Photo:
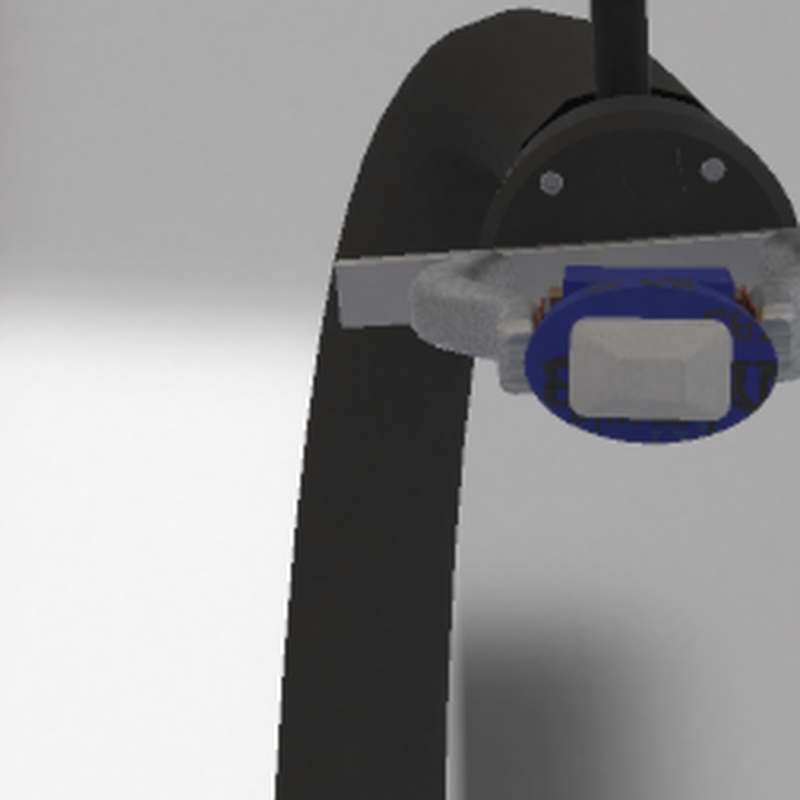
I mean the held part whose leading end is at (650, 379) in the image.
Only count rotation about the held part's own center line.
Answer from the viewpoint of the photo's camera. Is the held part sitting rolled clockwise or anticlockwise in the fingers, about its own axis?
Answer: Clockwise

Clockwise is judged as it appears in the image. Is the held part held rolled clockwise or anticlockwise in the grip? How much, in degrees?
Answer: 5° clockwise
